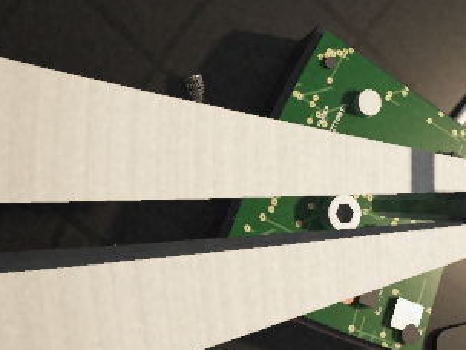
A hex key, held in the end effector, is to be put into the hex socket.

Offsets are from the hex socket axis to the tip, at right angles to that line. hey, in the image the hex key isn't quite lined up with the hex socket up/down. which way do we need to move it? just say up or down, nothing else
down
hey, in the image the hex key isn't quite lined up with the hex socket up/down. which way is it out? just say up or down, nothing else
up
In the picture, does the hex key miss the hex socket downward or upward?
It misses upward in the picture.
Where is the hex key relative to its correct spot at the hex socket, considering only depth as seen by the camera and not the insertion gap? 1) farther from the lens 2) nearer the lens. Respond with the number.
2
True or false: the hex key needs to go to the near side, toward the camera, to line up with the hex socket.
False
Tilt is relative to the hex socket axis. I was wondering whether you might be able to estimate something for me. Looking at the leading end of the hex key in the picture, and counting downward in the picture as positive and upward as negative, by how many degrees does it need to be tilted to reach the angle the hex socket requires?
+4°
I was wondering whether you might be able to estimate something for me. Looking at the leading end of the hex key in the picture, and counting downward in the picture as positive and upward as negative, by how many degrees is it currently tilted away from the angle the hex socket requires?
-4°
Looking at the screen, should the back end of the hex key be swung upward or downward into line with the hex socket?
upward
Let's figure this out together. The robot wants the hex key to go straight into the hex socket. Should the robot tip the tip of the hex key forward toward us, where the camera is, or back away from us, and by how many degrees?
Forward toward us, 2 degrees.
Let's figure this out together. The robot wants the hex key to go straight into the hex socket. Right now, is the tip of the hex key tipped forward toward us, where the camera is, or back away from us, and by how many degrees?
Back away from us, 2 degrees.
